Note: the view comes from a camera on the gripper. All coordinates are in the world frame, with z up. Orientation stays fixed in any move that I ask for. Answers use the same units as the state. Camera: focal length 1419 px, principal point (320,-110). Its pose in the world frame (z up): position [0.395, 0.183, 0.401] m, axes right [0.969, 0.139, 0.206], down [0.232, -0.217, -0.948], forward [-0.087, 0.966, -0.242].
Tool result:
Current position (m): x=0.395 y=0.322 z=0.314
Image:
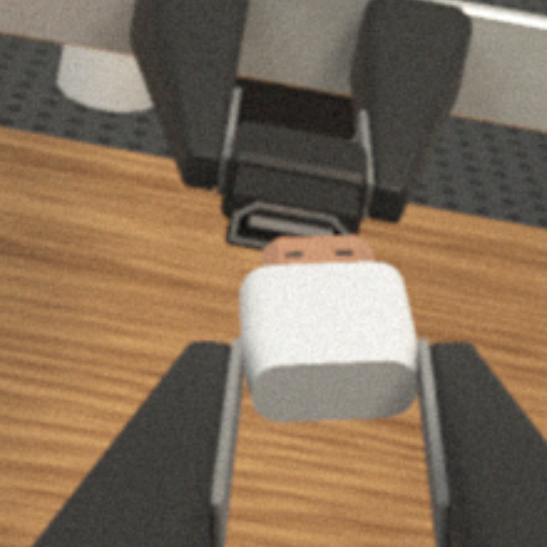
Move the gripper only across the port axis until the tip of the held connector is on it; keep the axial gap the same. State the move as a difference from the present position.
x=-0.003 y=0.000 z=-0.002
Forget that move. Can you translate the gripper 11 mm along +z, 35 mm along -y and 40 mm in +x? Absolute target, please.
x=0.435 y=0.287 z=0.325
